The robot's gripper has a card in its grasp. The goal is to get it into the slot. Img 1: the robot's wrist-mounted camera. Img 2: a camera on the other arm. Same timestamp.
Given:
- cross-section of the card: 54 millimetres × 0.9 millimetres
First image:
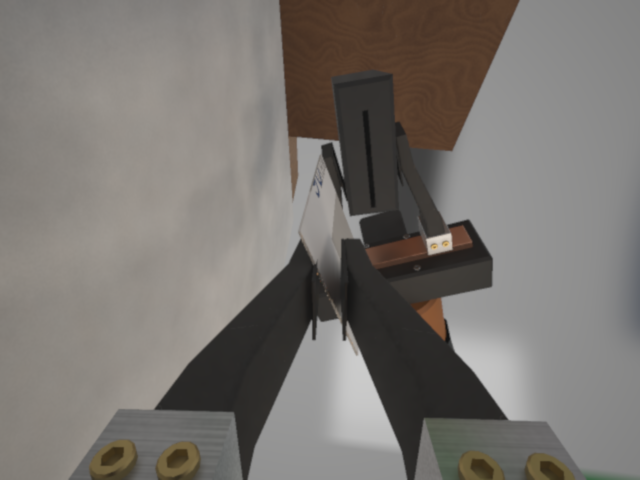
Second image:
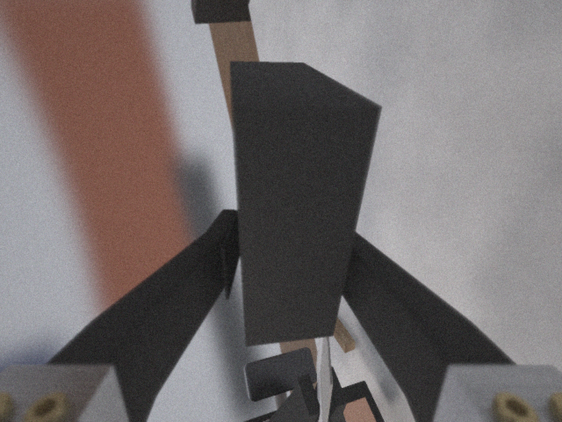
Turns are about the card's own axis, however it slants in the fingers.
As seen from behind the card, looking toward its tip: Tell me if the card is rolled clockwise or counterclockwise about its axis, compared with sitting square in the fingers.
counterclockwise

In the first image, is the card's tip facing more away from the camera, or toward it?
away
